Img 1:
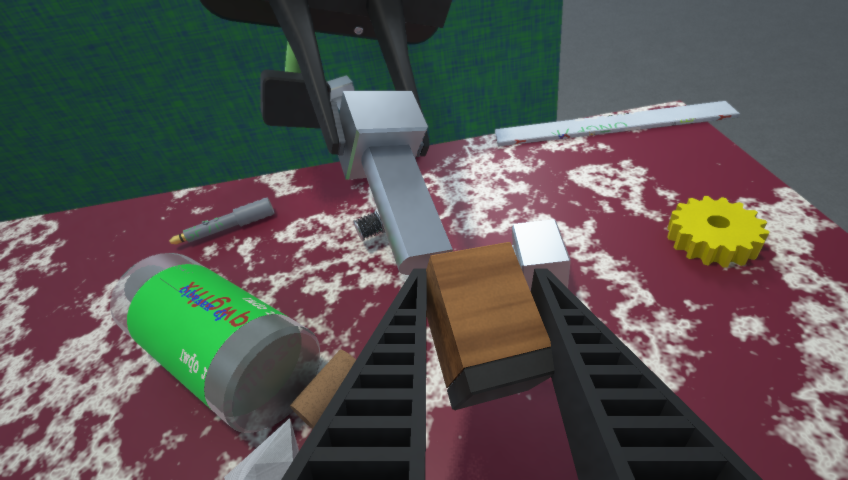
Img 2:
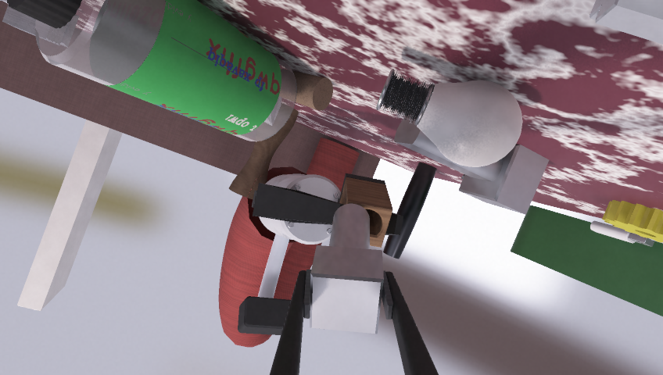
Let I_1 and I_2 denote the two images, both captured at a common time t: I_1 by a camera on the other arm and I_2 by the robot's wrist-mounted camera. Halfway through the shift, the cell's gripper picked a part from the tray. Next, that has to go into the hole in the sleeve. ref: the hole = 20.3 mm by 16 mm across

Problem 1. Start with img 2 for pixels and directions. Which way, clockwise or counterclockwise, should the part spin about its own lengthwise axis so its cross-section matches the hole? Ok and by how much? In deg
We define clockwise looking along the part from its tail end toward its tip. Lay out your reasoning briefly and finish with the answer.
Across its tip, its midline runs from (333, 218) to (369, 221)
Matched to the hole, that would run from (333, 215) to (369, 223)
So it's rolled about 10° counterclockwise
Answer: 10 degrees clockwise
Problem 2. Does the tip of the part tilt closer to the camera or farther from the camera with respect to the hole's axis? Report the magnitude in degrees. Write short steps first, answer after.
If it were straight, the part would be seen about 30° from end-on
It's seen about 30° from end-on
Its tail end leans 30 - 30 = 0°
Answer: 0 degrees
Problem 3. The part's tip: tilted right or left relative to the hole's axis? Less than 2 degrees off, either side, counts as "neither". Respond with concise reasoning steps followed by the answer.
Tip at (351, 219)
50 mm back along its center line: (347, 276)
If it were straight, that would be at (356, 276)
The difference has a component of 9.3 px left
At about 2.28 px/mm, that's 9.3 / 2.28 = 4.1 mm
Its tail end leans asin(4.1 / 50) = 5° that way, so its tip points right
Answer: Right
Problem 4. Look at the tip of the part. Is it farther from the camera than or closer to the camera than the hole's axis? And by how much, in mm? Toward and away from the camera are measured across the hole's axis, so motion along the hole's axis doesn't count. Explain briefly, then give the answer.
Img 2: tip at (351, 219), hole at (365, 225)
Img 1: tip at (426, 261), hole at (462, 266)
Let g be the gap along the axis, d the offset away from img 2's camera, and s the offset to the right in img 2
s ≈ -7.2 mm
In img 2 it looks -4.1 mm out along the axis: 0.51 g + 0.86 d + 0.03 s = -4.1
In img 1 it looks 5.7 mm out along the axis: 0.93 g + 0.3 d - 0.24 s = 5.7
Solving: g = 7.1 mm, d = -8.7 mm
Answer: 8.7 mm closer
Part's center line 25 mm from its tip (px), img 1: (403, 202)
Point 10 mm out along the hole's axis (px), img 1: (453, 241)
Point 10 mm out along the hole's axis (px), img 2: (366, 234)
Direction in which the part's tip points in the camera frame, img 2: [0.08, -0.42, 0.90]
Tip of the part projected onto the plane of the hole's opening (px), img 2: (350, 213)
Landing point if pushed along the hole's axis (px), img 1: (431, 279)
